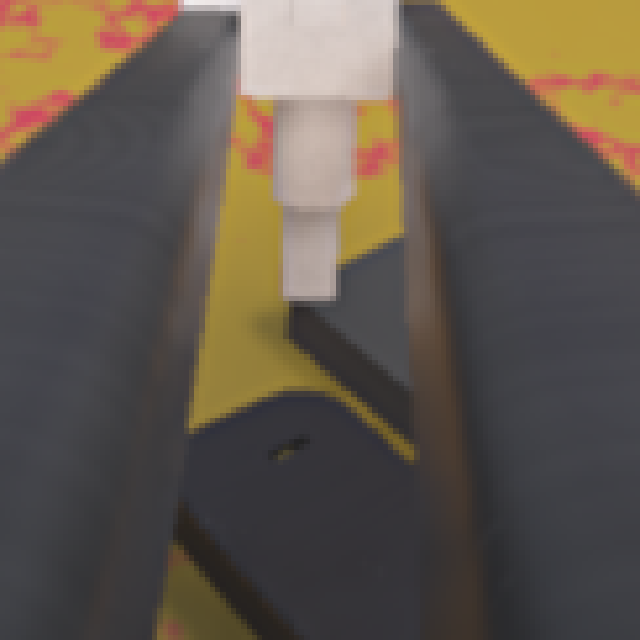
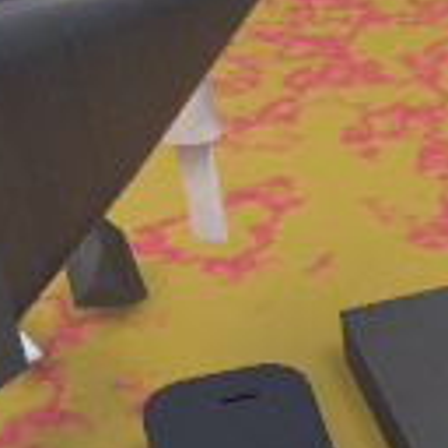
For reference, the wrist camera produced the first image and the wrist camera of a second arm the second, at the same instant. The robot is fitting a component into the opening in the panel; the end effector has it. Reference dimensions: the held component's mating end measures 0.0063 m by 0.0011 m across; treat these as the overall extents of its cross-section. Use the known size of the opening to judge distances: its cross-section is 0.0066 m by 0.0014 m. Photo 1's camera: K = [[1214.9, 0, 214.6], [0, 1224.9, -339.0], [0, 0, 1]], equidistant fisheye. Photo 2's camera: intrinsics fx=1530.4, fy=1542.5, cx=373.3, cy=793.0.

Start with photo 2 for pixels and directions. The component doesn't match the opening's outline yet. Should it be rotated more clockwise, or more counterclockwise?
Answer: It should be rotated more counterclockwise.
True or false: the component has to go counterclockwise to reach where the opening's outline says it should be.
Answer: True.
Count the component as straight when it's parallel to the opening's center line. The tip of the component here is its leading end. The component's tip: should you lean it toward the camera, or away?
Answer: away
